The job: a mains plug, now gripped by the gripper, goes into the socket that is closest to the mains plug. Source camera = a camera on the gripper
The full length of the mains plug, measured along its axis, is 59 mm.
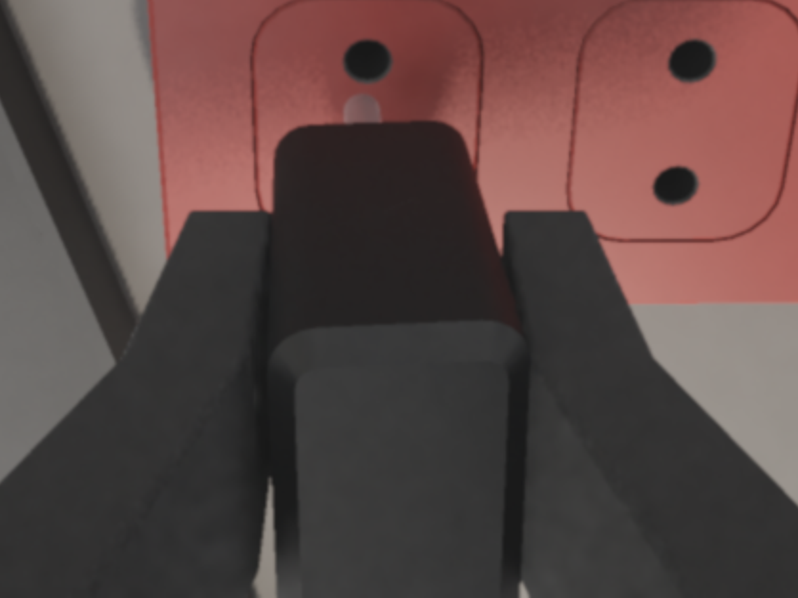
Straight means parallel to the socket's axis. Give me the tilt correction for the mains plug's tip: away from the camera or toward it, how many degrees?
Toward the camera, 4.0°

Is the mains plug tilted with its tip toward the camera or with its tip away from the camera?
It's tilted 4.0° with its tip away from the camera.

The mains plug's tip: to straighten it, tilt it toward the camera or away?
Toward, by 4.0°.

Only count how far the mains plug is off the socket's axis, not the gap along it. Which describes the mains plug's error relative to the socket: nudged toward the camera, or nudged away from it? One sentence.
It's nudged away from the camera.

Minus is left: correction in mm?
0.8 mm

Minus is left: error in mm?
-0.8 mm

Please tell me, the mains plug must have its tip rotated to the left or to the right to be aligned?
To the right.

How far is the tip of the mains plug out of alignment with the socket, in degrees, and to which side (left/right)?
2.4 degrees, left
